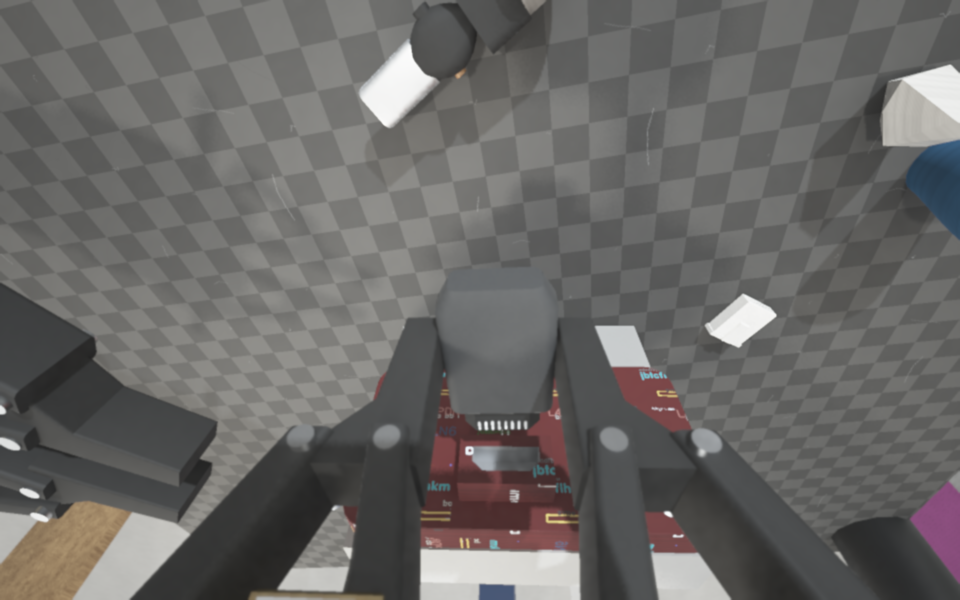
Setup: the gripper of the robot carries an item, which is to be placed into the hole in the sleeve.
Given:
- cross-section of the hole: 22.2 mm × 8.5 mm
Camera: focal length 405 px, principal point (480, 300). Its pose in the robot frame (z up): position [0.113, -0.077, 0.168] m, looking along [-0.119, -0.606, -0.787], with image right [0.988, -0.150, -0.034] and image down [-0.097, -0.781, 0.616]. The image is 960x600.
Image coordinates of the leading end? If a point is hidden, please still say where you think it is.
(502, 418)
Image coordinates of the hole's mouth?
(506, 458)
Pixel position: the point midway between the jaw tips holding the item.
(498, 340)
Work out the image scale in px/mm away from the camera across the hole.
2.8
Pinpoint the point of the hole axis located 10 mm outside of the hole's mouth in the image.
(506, 440)
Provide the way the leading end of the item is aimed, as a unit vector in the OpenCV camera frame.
[0.07, 0.80, 0.60]
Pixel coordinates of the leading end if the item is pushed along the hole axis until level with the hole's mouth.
(502, 462)
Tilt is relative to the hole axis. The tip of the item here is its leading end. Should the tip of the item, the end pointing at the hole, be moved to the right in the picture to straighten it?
No
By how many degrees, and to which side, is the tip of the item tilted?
2.2° to the right
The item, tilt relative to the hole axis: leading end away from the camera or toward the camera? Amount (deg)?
1.3° toward
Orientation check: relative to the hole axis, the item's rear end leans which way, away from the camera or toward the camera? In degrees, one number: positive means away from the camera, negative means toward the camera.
1.3
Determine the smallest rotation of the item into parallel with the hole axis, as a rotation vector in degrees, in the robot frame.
[1, 0, -2]
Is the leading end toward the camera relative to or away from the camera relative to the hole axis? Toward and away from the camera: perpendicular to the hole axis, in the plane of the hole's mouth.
toward
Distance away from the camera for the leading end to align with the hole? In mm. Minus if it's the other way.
1
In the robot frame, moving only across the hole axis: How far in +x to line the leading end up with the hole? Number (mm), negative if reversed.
1
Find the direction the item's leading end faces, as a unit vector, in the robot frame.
[-0.08, -1.00, 0.02]
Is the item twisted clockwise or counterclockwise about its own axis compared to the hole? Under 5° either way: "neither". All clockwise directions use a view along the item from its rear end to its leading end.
neither
